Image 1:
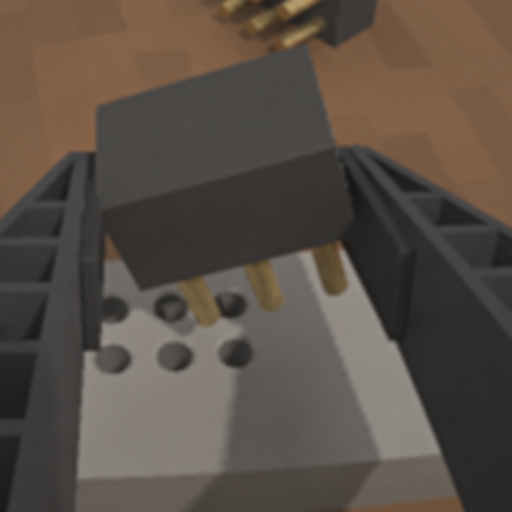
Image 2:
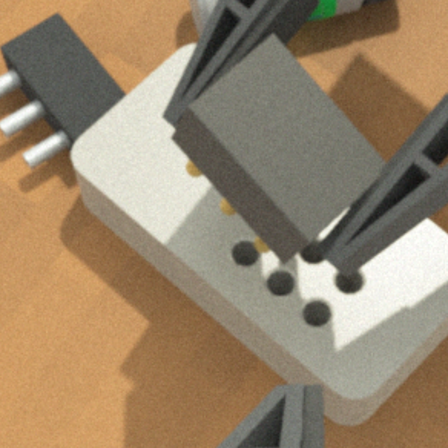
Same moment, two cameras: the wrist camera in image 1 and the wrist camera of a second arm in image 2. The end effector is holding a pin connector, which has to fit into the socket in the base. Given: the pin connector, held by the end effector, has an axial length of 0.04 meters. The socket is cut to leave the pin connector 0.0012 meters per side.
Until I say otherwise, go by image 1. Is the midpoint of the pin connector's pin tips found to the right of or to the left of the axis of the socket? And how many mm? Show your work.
Bottom at (267, 275), socket at (172, 329)
Gap along the axis ≈ 15.9 mm
Pushed straight in, it lands at (259, 326)
Its miss has a component of 86.4 px right
Scale that way ≈ 5.04 px/mm
Offset = 86.4 / 5.04 = 17.1 mm
Answer: 17.1 mm right
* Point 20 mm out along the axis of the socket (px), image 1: (175, 263)
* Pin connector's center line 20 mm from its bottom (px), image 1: (239, 205)
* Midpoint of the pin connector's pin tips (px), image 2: (247, 190)
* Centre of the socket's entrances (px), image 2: (297, 266)
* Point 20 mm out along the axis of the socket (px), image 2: (300, 227)
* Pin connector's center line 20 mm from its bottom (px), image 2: (268, 165)
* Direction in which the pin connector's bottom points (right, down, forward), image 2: [-0.25, 0.08, 0.97]
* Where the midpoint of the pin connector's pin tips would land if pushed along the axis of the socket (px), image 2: (247, 222)
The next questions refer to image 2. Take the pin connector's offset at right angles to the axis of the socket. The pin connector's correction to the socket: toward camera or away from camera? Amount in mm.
Toward camera, 11.8 mm.
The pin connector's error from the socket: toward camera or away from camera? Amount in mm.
Away from camera, 11.8 mm.
